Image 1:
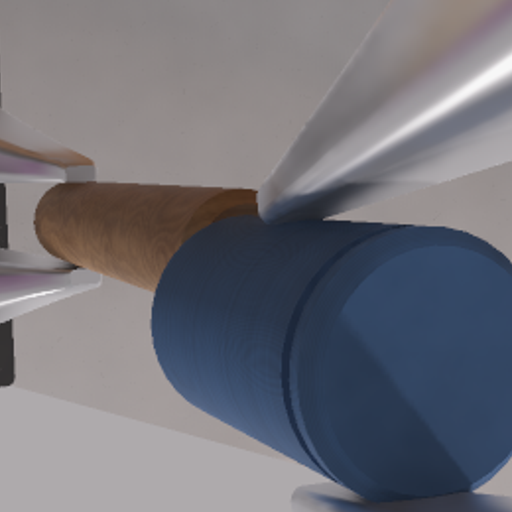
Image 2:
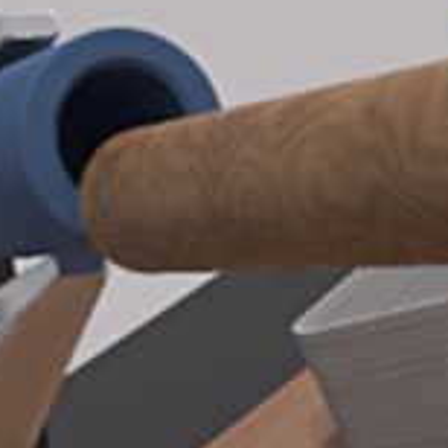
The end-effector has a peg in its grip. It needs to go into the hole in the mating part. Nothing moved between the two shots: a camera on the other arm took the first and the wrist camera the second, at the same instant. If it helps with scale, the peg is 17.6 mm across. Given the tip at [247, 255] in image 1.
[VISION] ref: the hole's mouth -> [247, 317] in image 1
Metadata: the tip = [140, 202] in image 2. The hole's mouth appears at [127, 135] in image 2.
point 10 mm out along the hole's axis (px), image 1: [218, 309]
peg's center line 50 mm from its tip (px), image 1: [137, 233]
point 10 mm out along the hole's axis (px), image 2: [159, 127]
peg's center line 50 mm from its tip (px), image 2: [351, 175]
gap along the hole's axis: 0.3 mm
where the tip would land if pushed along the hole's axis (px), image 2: [139, 202]
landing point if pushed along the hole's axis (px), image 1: [248, 255]
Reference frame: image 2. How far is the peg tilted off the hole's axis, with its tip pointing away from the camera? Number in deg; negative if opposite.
-1
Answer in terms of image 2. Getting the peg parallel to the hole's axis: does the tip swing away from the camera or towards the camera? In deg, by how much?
away, 1 degree
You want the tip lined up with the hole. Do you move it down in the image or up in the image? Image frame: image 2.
up
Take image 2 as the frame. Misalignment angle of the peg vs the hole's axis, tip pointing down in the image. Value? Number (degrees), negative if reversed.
-1
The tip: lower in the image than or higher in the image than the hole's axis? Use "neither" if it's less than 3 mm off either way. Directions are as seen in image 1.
higher
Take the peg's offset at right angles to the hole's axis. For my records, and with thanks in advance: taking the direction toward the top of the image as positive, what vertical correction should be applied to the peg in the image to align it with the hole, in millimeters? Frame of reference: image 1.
-8.1 mm
